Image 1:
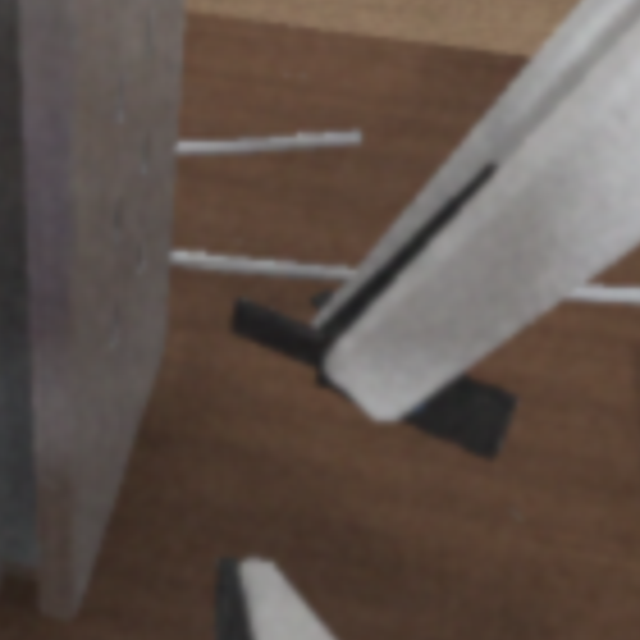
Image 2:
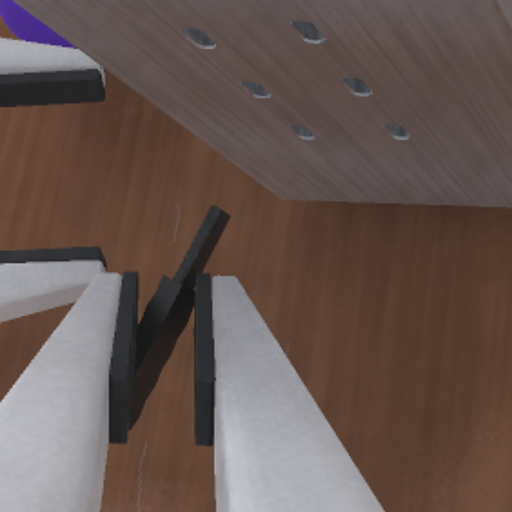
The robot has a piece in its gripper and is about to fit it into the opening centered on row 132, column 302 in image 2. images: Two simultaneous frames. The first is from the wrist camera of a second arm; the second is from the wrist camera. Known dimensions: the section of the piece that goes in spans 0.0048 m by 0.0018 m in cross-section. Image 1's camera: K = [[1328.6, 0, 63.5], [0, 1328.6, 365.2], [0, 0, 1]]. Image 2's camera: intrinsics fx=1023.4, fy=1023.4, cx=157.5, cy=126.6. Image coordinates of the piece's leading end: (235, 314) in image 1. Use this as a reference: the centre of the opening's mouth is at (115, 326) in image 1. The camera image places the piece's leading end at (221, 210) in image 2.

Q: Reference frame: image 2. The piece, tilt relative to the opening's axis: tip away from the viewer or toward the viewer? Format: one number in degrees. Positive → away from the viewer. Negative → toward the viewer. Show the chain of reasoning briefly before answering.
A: If it were straight, the piece would be seen about 76° from end-on
It's seen about 86° from end-on
Its rear end leans 86 - 76 = 10° away from the viewer, so its tip points toward the viewer
Answer: -10

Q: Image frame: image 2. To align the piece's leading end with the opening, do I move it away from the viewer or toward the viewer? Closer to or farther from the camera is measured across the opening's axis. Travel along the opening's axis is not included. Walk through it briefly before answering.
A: Image 2: tip at (221, 210), opening at (302, 132)
Image 1: tip at (235, 314), opening at (115, 326)
Let g be the gap along the axis, d the offset away from image 2's camera, and s the offset to the right in image 2
s ≈ -9.3 mm
In image 2 it looks 12.0 mm out along the axis: 0.95 g + 0.32 d + 0.01 s = 12.0
In image 1 it looks -3.7 mm across the axis (down is positive): 0.97 d - 0.26 s = -3.7
Solving: g = 14.9 mm, d = -6.3 mm
Answer: Away

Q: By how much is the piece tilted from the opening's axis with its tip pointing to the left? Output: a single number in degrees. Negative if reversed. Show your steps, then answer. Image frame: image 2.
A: Tip at (221, 210)
20 mm back along its center line: (151, 344)
If it were straight, that would be at (195, 359)
The difference has a component of 47.2 px to the left
At about 7.67 px/mm, that's 47.2 / 7.67 = 6.2 mm
Its rear end leans asin(6.2 / 20) = 18° that way, so its tip points to the right
Answer: -18

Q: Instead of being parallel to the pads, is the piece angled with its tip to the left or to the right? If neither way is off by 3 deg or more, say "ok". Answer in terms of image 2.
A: Right

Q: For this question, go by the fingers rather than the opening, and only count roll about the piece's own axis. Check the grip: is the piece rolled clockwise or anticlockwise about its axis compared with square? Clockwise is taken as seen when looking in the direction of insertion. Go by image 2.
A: Anticlockwise

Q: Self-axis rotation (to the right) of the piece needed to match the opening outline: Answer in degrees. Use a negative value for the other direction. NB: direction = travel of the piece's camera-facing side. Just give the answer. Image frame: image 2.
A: -7
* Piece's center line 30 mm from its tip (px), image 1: (493, 423)
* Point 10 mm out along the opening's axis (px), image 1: (196, 341)
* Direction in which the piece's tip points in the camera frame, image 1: [-0.81, -0.39, 0.43]
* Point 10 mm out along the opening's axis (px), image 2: (292, 199)
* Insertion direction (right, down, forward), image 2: [0.18, -0.94, 0.30]
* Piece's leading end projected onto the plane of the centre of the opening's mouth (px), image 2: (238, 107)
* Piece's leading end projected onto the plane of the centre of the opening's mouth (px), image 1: (105, 292)

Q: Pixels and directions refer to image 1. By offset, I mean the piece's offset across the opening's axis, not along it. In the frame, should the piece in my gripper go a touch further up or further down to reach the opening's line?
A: down

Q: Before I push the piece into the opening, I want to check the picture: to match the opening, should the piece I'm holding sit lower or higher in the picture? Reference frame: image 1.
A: lower
